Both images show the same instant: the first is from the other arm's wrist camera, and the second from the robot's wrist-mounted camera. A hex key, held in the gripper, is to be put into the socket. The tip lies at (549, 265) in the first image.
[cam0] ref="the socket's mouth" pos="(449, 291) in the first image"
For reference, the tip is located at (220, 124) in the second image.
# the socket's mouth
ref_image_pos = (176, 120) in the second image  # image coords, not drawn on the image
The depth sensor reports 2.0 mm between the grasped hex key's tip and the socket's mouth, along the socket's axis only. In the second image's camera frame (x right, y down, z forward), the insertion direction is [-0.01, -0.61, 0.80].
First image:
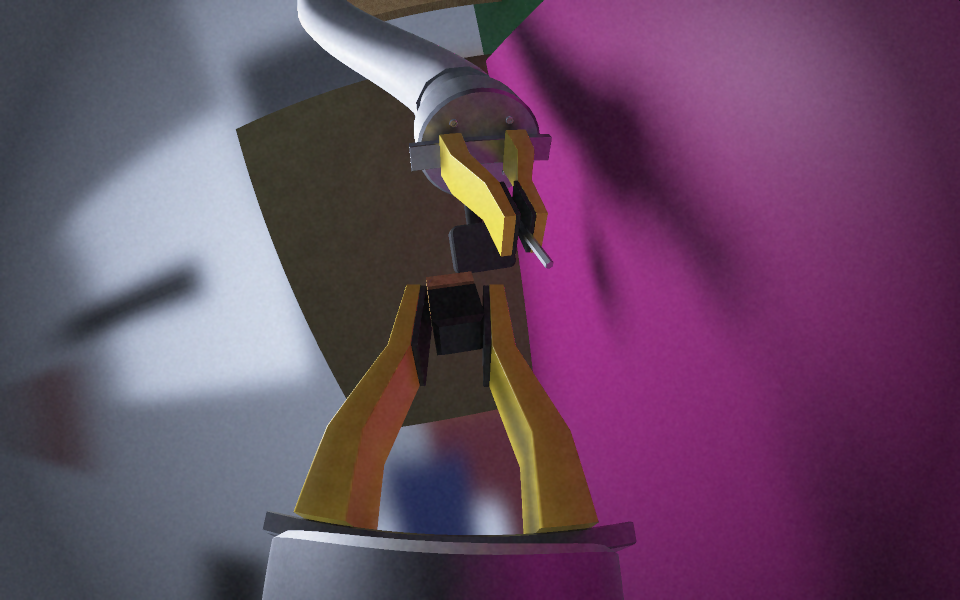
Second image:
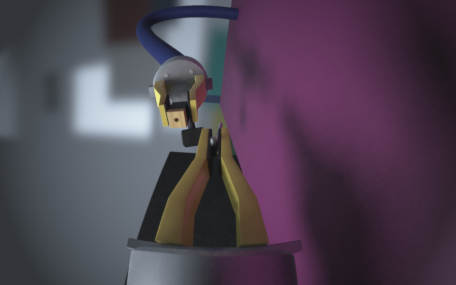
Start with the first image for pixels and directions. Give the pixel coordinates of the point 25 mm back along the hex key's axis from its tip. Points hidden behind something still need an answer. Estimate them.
(524, 231)
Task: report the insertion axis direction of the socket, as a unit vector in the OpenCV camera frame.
[0.20, 0.67, -0.72]
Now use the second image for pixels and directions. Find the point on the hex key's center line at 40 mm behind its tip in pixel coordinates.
(214, 154)
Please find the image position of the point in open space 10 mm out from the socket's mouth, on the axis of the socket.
(173, 125)
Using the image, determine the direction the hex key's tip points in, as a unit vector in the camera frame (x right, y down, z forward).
[0.10, -0.63, 0.77]
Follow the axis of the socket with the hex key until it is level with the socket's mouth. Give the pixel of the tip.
(220, 122)
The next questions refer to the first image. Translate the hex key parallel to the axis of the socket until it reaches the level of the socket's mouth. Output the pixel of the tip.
(551, 268)
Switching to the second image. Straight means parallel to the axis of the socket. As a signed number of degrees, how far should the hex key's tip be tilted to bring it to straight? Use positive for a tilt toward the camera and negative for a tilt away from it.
-3°
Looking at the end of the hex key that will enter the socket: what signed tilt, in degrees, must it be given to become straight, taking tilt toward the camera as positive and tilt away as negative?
-3°
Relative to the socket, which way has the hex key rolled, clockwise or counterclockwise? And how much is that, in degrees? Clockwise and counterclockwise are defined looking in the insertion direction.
Hard to tell from this view: somewhere between 24° clockwise and 5° counterclockwise. A closer look or another angle would help.
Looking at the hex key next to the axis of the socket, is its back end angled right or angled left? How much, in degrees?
left, 5°
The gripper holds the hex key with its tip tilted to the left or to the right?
The tip is tilted to the right.
